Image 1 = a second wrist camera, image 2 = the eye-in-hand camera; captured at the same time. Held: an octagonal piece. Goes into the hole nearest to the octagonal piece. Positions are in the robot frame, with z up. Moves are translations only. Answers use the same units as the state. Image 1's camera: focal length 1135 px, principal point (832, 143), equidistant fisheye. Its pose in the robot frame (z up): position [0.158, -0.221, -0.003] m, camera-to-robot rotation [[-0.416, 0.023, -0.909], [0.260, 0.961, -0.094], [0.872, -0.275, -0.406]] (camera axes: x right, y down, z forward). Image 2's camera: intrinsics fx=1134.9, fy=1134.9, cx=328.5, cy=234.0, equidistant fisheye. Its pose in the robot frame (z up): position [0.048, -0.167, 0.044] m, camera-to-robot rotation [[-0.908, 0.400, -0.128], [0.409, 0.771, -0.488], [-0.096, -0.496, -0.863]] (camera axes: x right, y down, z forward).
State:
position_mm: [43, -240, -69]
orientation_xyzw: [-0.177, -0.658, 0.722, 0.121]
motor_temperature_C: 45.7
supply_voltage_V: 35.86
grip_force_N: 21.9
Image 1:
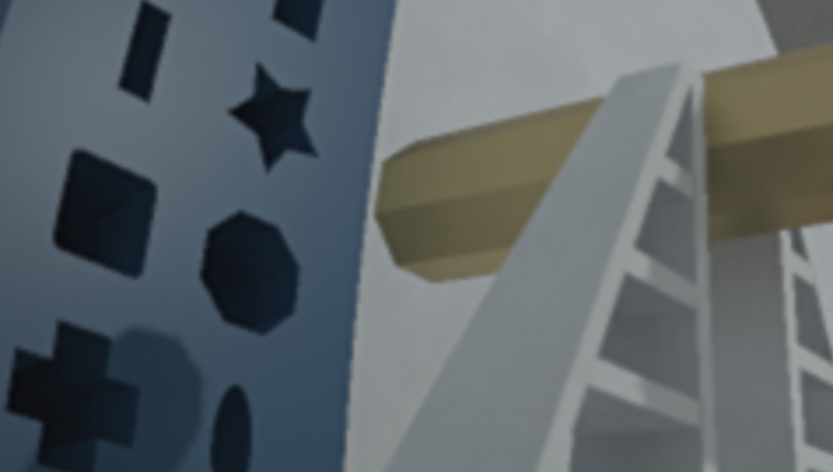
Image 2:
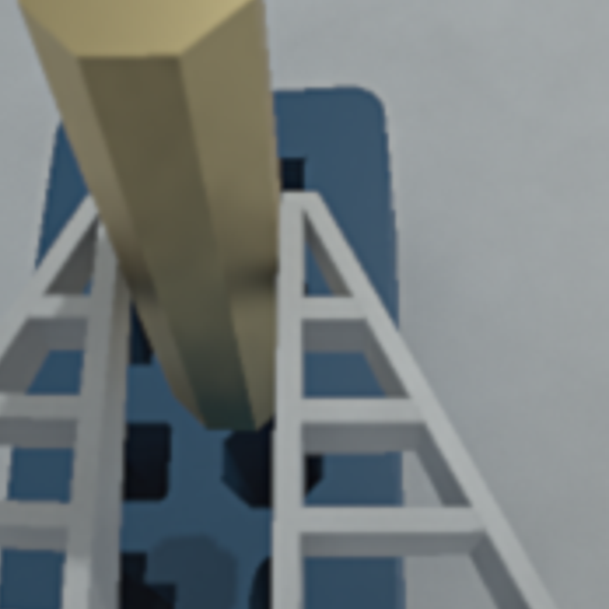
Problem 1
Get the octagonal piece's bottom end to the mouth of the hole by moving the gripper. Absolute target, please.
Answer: [43, -240, -112]
